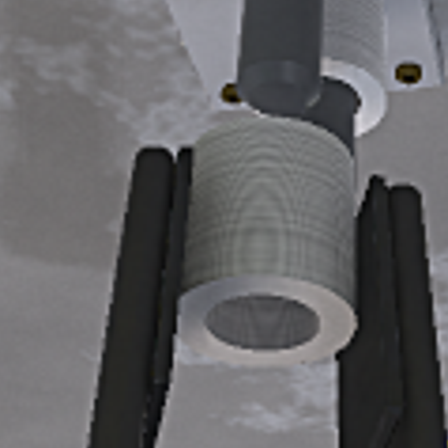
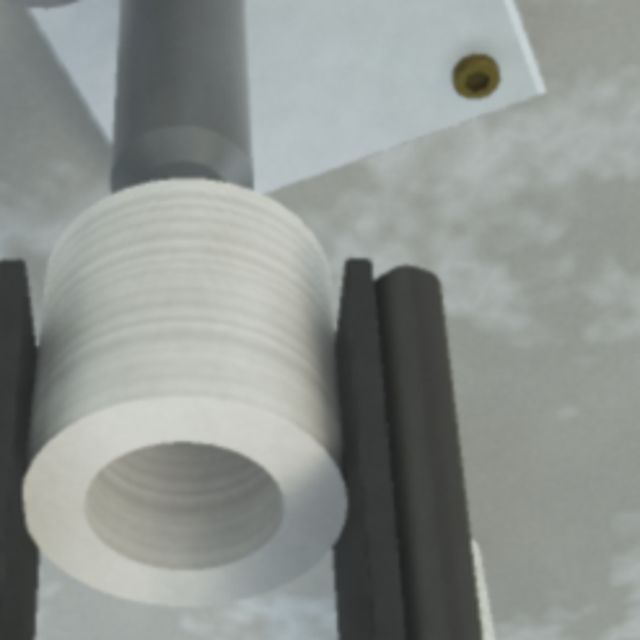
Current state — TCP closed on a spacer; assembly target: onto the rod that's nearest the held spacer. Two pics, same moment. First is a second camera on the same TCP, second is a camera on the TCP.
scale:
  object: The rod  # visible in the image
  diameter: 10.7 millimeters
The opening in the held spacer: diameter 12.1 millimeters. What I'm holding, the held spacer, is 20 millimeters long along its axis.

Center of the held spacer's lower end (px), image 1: (269, 166)
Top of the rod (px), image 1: (277, 99)
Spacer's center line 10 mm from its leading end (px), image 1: (266, 241)
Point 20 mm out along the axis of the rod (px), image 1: (269, 243)
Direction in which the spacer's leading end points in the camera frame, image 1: [0.02, -0.73, 0.68]
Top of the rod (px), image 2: (182, 199)
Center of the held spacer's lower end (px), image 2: (188, 288)
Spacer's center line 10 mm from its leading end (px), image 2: (186, 392)
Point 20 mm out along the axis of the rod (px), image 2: (181, 392)
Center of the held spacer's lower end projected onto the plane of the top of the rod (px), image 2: (188, 199)
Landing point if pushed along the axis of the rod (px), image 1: (274, 99)
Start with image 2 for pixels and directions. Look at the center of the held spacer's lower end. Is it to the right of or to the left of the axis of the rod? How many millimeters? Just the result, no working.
0.4 mm right
